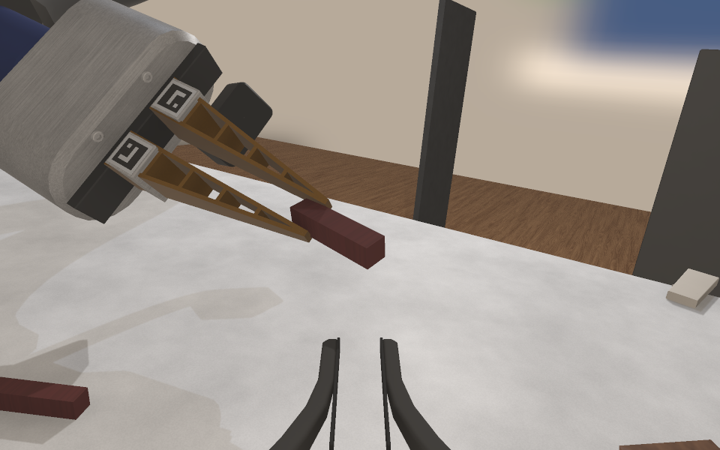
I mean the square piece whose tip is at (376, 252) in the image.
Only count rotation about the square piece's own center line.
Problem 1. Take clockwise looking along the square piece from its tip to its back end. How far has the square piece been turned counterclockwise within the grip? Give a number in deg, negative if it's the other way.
-32

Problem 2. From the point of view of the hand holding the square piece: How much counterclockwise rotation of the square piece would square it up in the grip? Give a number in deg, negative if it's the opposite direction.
-32

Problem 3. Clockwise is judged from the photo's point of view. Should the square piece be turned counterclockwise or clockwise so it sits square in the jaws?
Counterclockwise
